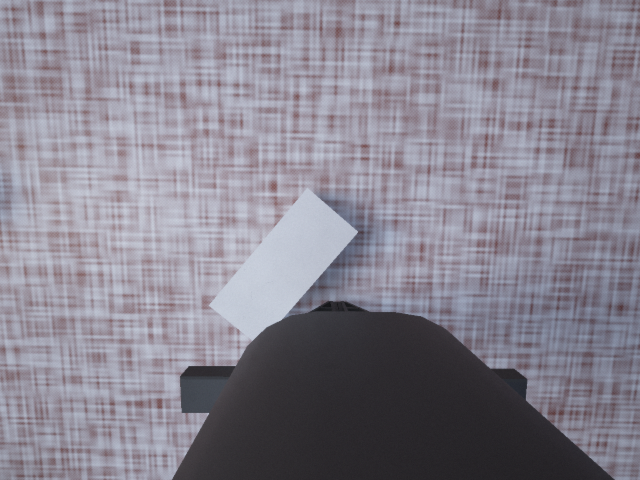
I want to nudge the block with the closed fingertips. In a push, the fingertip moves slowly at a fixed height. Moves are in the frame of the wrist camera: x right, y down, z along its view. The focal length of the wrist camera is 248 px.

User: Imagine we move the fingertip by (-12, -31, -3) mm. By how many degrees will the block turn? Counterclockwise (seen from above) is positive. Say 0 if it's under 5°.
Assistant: 26

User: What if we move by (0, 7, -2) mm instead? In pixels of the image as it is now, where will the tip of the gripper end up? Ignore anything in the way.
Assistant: (337, 320)

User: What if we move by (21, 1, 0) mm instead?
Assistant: (374, 308)

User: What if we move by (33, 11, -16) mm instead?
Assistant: (404, 337)

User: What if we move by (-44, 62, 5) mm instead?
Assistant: (261, 410)
